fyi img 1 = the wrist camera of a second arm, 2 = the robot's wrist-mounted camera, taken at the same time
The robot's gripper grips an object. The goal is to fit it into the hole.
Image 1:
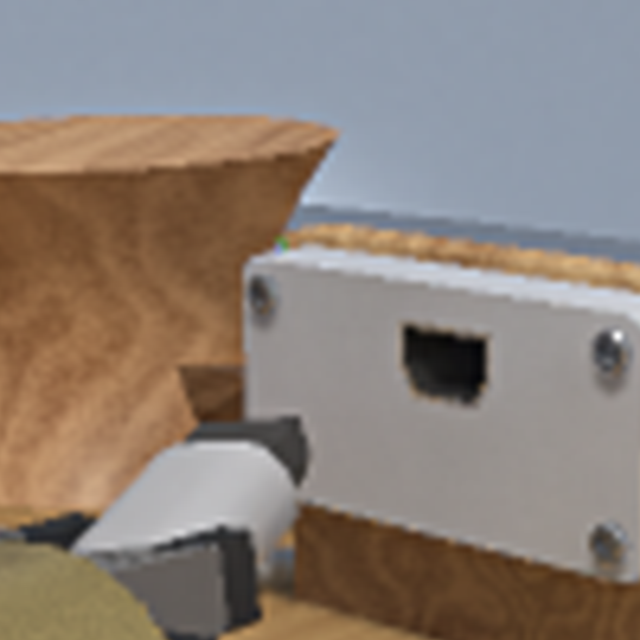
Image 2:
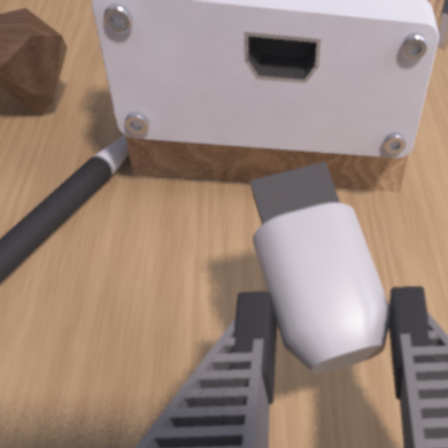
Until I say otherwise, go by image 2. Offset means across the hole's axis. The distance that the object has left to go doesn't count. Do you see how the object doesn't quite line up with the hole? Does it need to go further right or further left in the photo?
It needs to go further left.
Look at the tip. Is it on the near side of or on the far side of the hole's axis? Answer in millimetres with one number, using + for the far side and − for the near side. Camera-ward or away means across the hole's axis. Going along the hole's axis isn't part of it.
+4
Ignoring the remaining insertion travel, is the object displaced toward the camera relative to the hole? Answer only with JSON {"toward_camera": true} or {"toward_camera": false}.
{"toward_camera": false}
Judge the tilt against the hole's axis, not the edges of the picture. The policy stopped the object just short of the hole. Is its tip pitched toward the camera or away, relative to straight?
Its tip is pitched toward the camera.
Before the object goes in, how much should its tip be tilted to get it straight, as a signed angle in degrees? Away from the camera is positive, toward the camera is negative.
+17°
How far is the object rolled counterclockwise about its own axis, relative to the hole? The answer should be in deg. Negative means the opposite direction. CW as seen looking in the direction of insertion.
+7
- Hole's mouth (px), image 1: (444,365)
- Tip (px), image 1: (259,449)
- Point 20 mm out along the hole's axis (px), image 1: (348,388)
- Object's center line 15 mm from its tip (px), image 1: (209,508)
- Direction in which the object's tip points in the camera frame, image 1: [0.49, -0.53, 0.70]
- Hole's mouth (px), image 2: (282,58)
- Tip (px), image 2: (288,182)
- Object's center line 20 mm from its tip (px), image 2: (317,268)
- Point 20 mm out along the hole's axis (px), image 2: (279,107)
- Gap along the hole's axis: 40 mm
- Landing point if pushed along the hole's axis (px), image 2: (292,77)
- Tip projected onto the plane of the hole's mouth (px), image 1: (459,398)
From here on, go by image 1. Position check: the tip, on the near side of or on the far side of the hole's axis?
Near side
